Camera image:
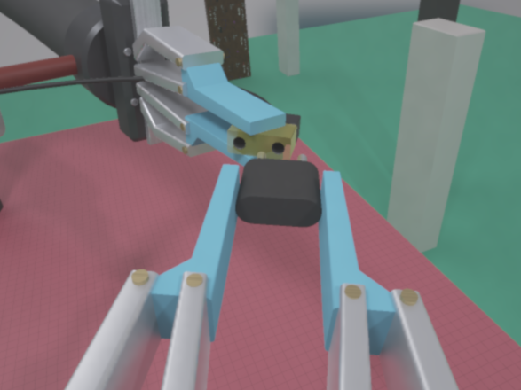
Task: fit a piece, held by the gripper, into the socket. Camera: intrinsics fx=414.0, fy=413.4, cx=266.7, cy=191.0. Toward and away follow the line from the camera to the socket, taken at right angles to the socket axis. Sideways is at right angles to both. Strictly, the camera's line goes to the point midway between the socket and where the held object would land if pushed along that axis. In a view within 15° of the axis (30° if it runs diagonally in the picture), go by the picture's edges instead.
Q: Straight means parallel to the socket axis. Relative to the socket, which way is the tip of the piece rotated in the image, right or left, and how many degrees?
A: Left, 8 degrees
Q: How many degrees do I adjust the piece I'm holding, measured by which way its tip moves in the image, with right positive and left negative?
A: 8°
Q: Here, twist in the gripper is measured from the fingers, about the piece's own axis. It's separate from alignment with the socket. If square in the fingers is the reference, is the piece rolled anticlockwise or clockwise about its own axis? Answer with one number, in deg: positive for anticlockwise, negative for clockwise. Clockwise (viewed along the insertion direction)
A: 0
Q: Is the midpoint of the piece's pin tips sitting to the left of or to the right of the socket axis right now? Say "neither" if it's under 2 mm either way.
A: Right
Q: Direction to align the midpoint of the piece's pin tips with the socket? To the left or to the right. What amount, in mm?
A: 12 mm left
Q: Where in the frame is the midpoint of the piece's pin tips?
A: (281, 156)
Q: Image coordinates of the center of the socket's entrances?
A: (258, 145)
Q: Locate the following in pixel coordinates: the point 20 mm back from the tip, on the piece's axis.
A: (280, 177)
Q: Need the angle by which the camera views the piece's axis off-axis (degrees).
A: 27
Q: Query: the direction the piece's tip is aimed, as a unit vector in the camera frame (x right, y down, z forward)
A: [0.06, -0.53, 0.85]
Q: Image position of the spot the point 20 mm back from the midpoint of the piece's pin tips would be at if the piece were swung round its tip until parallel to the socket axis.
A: (273, 177)
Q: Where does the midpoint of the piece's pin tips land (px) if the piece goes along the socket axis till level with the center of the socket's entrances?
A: (283, 153)
